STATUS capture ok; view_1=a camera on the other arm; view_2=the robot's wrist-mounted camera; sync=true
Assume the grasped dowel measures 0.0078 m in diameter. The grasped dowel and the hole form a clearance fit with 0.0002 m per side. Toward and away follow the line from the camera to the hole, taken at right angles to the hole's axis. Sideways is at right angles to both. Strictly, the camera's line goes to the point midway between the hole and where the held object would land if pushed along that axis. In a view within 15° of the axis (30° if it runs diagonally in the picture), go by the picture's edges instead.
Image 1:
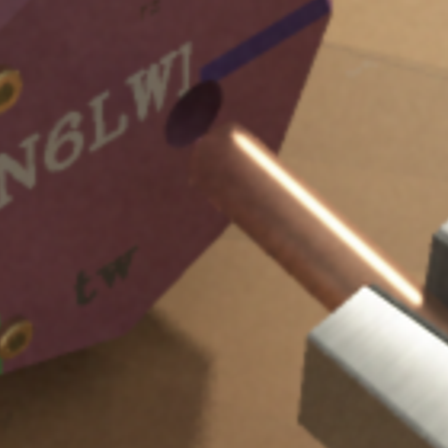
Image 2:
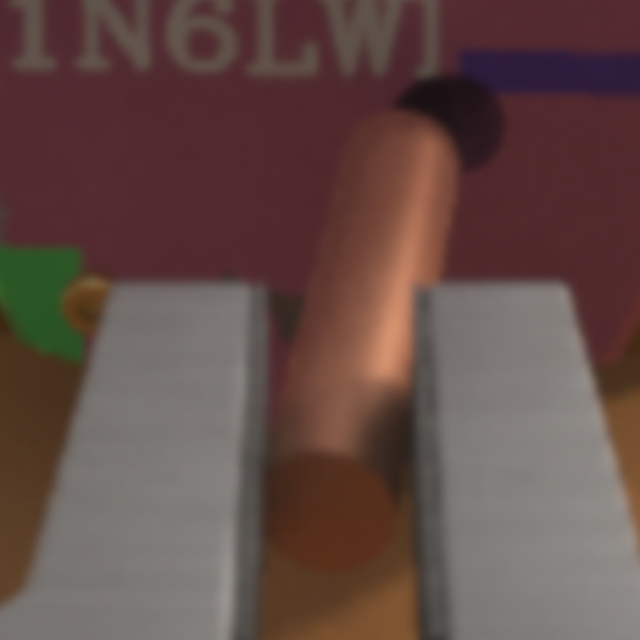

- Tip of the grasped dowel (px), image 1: (217, 155)
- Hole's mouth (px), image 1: (193, 114)
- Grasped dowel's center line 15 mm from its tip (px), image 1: (313, 242)
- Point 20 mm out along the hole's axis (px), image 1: (332, 219)
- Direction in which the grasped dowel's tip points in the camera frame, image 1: [-0.61, -0.55, 0.57]
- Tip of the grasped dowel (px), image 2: (401, 161)
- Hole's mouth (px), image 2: (448, 124)
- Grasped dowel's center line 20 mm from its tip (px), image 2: (362, 340)
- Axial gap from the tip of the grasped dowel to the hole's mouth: 6.8 mm
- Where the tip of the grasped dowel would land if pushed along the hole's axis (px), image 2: (403, 109)
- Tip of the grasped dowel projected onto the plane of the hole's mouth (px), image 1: (171, 120)

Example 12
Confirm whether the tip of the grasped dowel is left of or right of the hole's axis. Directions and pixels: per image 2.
Left

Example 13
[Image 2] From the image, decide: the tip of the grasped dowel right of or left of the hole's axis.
Left

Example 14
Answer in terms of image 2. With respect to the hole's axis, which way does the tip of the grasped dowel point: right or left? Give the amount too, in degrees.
5° right

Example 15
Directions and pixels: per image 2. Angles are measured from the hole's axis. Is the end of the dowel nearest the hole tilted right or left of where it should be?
right

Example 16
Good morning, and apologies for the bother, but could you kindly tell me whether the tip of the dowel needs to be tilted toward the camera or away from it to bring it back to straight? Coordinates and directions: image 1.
Toward

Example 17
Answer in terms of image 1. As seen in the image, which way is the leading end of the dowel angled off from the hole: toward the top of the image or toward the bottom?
top

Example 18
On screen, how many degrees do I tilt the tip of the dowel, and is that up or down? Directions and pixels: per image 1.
4°, down
